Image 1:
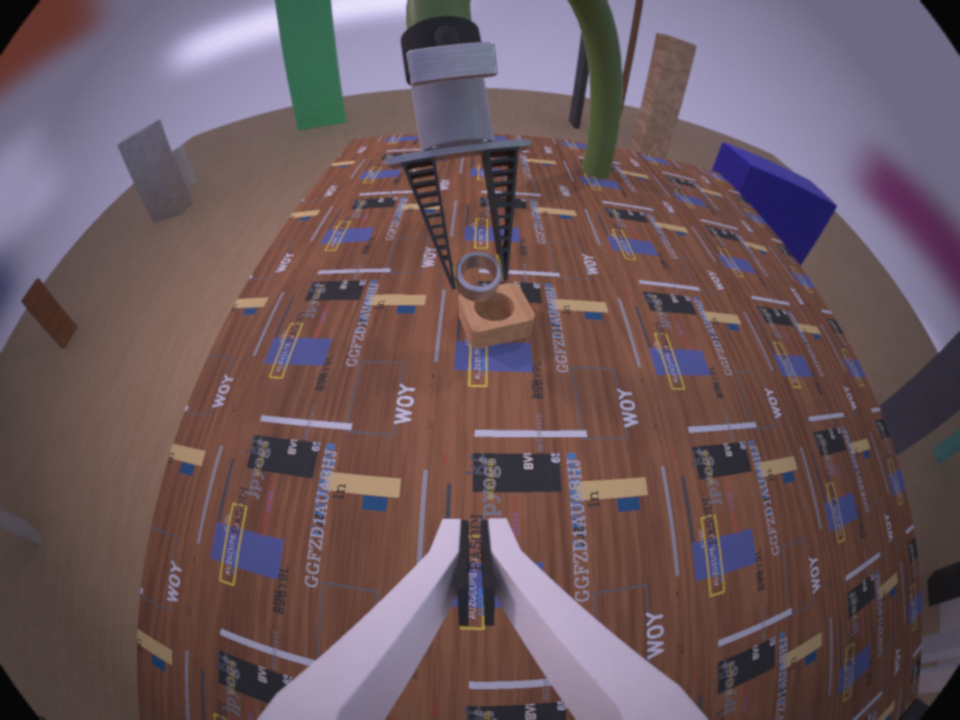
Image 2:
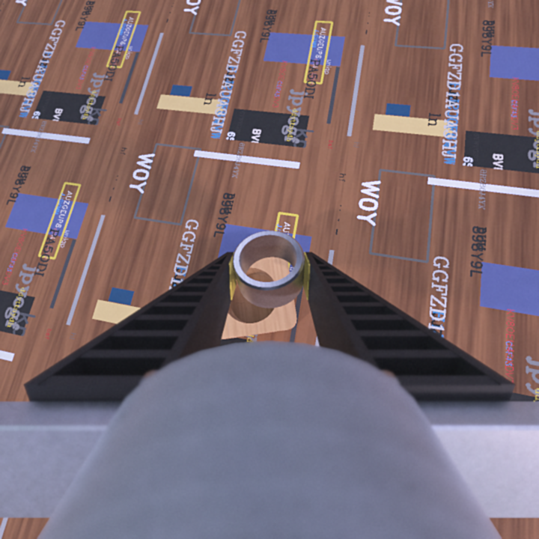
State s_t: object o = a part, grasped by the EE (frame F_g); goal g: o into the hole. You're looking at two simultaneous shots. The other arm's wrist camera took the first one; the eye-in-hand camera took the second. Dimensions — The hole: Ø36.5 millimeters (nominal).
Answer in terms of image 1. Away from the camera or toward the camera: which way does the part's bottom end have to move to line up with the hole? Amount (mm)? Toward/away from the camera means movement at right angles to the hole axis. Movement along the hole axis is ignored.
7.8 mm away
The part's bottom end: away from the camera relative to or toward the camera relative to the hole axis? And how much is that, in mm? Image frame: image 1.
7.8 mm toward
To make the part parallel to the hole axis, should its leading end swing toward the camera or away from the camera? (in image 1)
toward
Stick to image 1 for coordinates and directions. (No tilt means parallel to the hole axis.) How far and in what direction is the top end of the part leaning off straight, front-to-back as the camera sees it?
20° toward the camera
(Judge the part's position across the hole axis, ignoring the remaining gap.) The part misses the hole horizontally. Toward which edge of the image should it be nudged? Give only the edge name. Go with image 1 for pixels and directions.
right
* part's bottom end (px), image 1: (477, 282)
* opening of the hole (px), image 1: (494, 306)
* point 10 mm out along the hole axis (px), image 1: (494, 298)
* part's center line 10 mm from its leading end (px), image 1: (478, 276)
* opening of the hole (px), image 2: (249, 295)
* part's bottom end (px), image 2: (270, 278)
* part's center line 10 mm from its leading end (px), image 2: (269, 268)
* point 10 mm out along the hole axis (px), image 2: (247, 292)
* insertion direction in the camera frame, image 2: [0.09, 0.21, 0.97]
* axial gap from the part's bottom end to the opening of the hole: 34.7 mm
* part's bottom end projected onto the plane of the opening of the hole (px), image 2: (275, 288)
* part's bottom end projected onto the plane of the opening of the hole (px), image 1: (476, 311)
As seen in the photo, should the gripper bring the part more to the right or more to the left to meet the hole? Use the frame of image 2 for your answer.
It should bring it more to the left.
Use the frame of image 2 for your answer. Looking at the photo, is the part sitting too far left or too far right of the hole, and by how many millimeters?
Too far right, 16.7 mm
